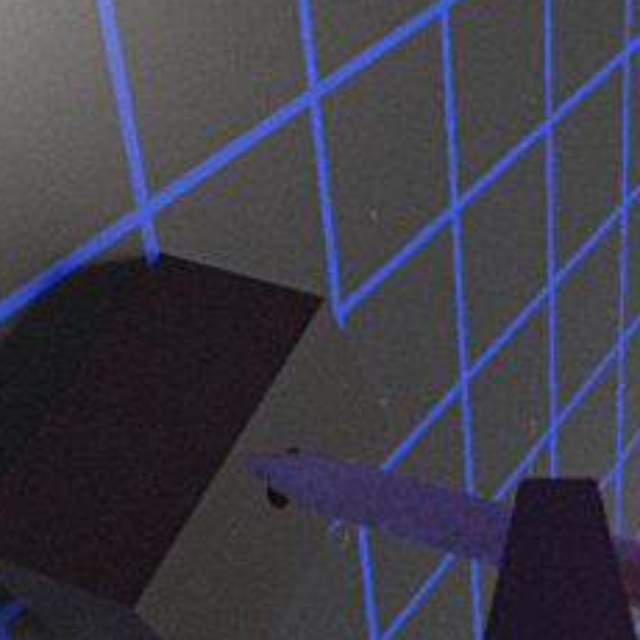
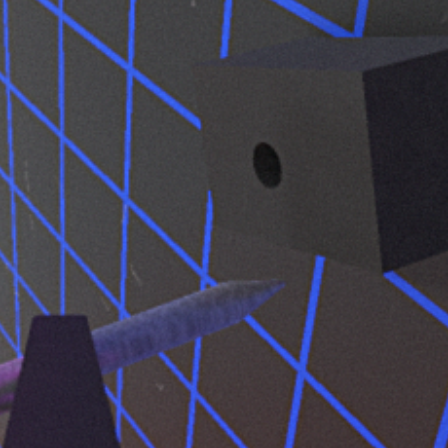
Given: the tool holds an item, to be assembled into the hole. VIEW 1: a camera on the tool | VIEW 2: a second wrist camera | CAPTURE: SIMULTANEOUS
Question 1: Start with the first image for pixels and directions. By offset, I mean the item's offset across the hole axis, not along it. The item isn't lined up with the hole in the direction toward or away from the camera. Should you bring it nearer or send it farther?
Farther
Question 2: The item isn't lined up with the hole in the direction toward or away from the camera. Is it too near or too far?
Too near
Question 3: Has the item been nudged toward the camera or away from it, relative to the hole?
Toward it
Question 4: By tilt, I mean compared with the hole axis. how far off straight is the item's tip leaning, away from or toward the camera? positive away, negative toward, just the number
+1.5°
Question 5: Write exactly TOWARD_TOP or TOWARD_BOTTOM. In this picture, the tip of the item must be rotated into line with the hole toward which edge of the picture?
TOWARD_TOP
